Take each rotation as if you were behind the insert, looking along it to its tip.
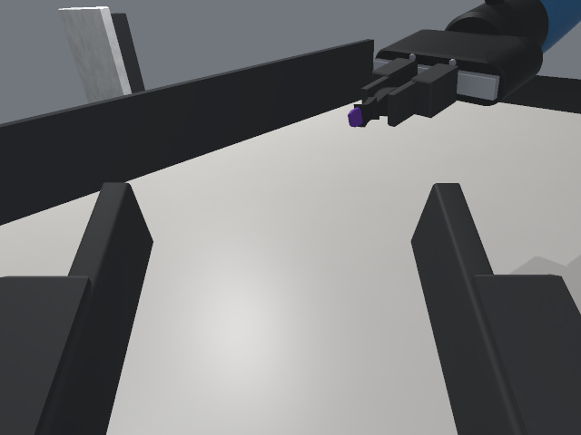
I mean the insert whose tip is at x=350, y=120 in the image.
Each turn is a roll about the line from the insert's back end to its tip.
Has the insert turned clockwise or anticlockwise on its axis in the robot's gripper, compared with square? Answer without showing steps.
clockwise

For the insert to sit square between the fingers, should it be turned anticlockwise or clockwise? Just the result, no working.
anticlockwise
